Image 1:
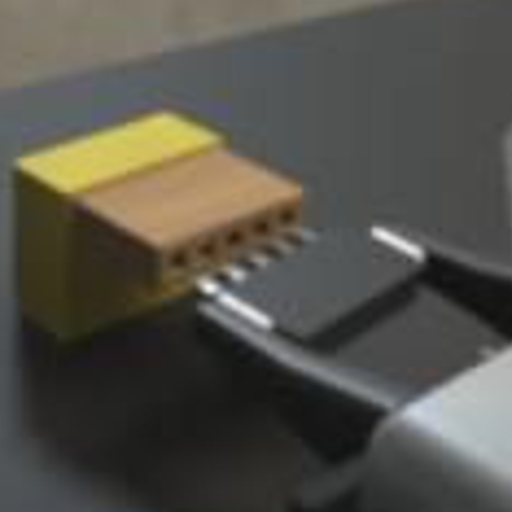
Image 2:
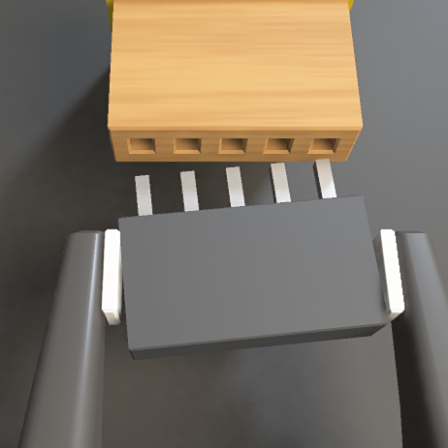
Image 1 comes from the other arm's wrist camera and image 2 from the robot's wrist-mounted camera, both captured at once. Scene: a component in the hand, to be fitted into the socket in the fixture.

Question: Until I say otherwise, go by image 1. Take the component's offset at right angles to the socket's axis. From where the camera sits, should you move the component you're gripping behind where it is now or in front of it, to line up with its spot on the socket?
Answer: In front

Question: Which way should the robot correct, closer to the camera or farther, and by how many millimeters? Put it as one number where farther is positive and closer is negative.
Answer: -2 mm

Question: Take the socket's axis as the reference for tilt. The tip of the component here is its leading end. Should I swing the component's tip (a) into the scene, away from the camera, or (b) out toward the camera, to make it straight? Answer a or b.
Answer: a

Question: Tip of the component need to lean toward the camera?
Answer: No

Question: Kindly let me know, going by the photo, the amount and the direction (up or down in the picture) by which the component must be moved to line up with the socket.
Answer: Up, 2 mm

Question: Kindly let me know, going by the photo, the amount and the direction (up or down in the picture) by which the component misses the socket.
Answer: Down, 2 mm

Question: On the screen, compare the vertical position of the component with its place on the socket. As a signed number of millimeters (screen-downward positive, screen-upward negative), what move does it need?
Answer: -2 mm
